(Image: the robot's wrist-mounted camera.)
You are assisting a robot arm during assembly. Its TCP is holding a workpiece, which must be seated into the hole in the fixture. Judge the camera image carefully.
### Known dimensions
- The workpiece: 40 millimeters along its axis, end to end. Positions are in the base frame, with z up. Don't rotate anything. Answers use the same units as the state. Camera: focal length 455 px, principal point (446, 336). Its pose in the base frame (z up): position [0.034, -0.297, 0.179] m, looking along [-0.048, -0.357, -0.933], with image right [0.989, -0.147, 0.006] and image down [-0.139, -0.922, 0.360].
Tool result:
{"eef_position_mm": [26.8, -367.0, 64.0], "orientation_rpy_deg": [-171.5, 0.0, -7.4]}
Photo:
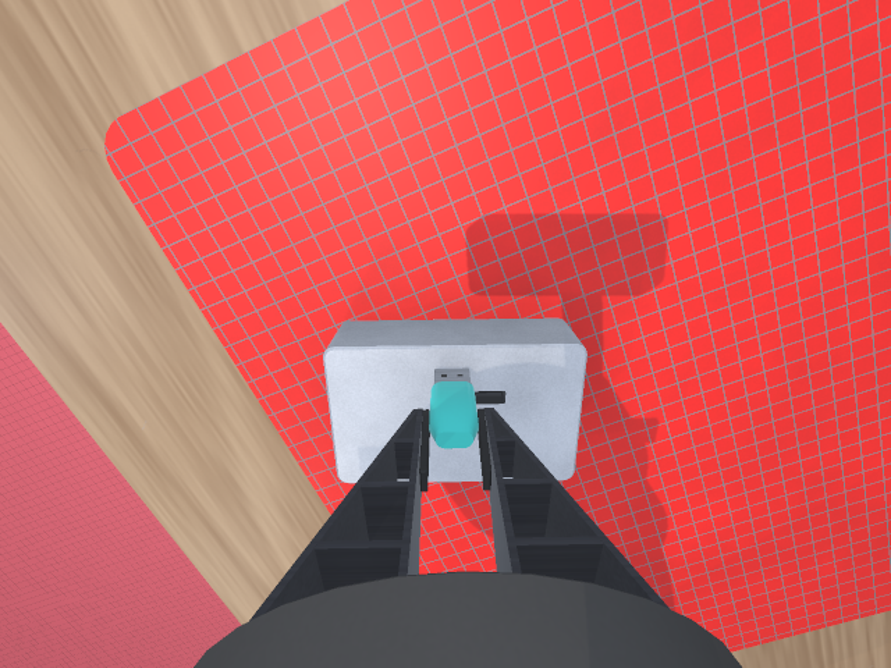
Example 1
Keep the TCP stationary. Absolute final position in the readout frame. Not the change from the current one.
[26.8, -367.0, 64.0]
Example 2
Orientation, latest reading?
[-171.5, 0.0, -7.4]
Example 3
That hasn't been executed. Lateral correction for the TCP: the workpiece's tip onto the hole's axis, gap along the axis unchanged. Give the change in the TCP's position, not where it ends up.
[11.4, -12.2, 0.0]
